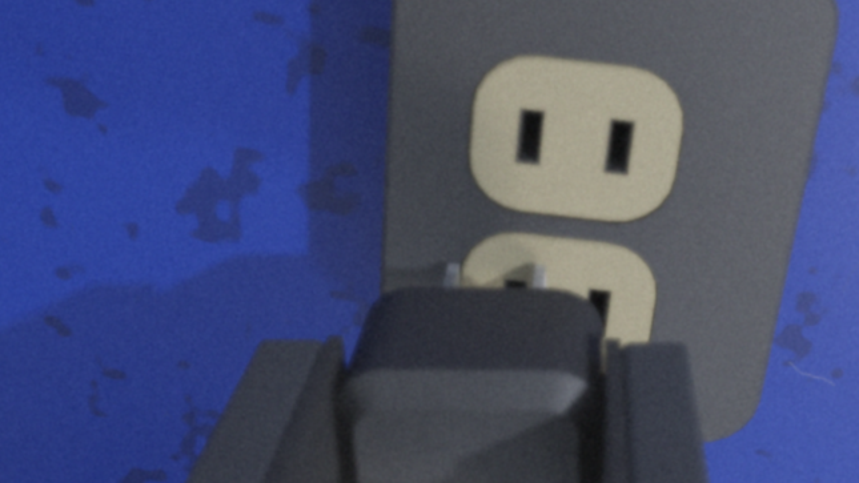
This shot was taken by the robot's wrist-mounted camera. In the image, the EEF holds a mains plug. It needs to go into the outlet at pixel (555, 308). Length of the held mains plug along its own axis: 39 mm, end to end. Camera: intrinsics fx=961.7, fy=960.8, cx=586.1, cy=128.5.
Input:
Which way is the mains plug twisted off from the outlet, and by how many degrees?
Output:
Counterclockwise, 6°
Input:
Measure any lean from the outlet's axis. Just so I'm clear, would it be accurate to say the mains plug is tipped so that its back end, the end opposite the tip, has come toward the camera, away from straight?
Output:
No
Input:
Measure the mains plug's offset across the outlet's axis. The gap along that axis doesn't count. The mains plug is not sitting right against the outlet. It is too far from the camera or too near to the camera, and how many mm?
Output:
Too near to the camera, by 4 mm.
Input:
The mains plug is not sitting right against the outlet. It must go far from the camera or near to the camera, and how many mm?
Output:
Far from the camera, by 4 mm.
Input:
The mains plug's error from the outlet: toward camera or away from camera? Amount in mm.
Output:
Toward camera, 4 mm.
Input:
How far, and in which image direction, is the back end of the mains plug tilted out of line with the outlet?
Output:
2° to the right
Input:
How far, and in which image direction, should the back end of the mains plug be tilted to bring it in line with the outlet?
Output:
2° to the left
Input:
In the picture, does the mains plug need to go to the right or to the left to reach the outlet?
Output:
It needs to go to the right.
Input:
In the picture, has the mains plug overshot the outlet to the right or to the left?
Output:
It has overshot to the left.
